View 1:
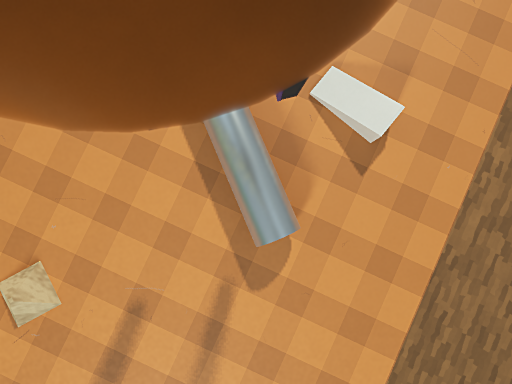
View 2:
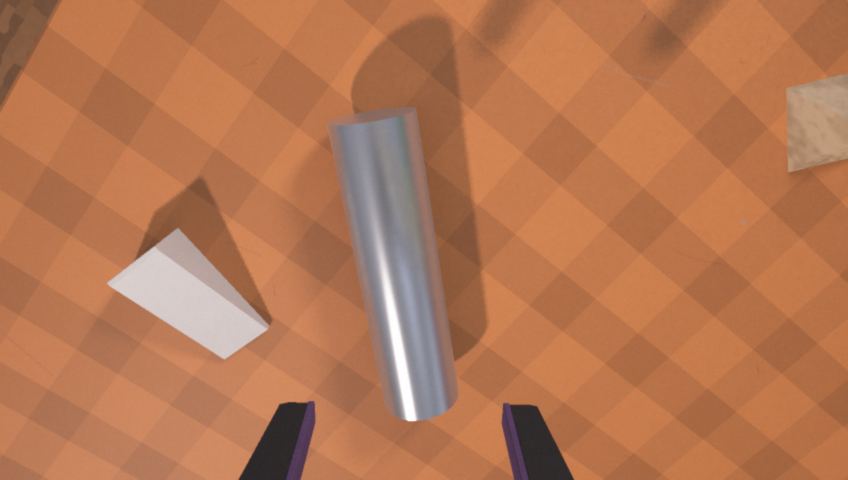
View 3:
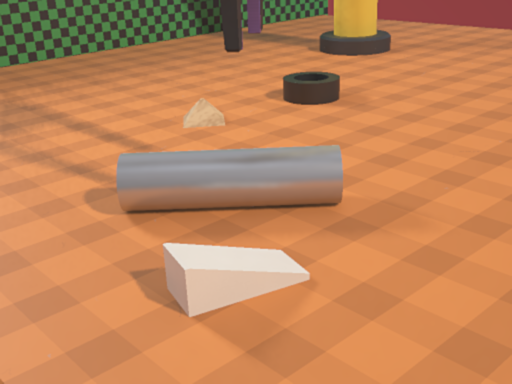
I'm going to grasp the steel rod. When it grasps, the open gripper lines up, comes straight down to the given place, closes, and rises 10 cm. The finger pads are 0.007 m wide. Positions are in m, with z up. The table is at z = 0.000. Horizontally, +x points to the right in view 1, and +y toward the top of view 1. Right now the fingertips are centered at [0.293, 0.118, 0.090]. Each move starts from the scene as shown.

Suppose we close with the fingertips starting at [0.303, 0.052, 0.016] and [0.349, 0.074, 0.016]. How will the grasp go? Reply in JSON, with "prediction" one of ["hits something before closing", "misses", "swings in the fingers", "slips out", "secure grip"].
{"prediction": "swings in the fingers"}

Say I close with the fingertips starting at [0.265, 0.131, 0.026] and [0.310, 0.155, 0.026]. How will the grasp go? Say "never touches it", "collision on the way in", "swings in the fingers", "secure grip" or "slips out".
slips out
